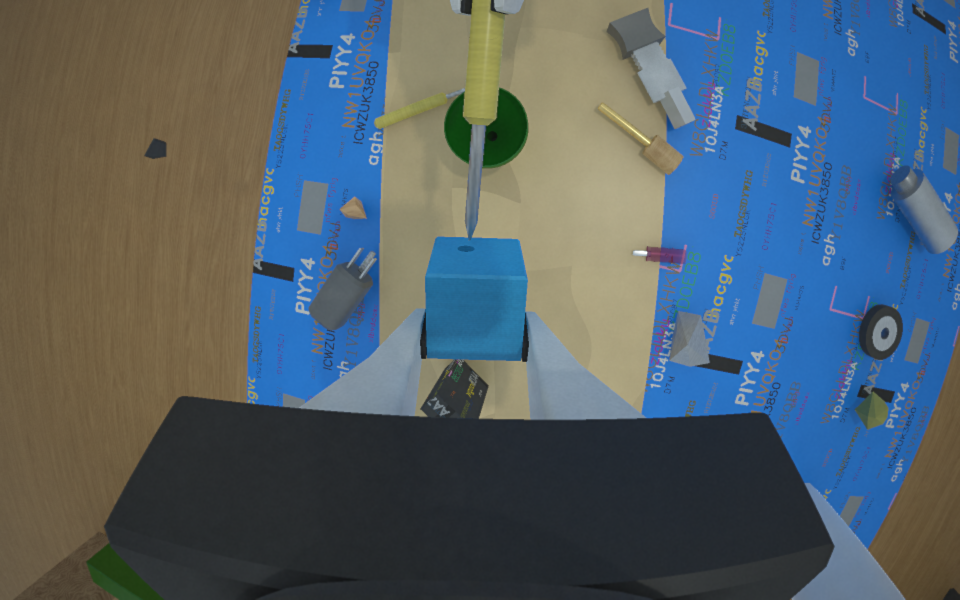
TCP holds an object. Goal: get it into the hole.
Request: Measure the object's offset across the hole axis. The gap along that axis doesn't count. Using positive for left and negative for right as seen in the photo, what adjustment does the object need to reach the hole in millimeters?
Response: +1.0 mm
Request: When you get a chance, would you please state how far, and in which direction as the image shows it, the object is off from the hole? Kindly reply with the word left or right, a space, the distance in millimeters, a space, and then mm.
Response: right 1.0 mm
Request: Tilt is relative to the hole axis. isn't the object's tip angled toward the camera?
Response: yes
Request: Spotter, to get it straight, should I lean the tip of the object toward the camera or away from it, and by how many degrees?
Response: Away from the camera, 3°
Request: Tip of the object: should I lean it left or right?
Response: Right.
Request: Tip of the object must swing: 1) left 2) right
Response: 2
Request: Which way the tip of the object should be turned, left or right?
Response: It should be turned to the right.
